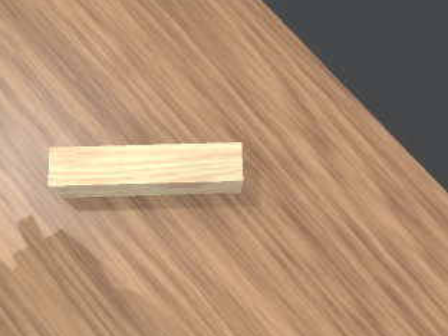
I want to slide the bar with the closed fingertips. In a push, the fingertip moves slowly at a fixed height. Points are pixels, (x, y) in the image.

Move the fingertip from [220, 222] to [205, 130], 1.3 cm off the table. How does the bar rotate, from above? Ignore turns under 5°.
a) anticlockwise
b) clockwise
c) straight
a
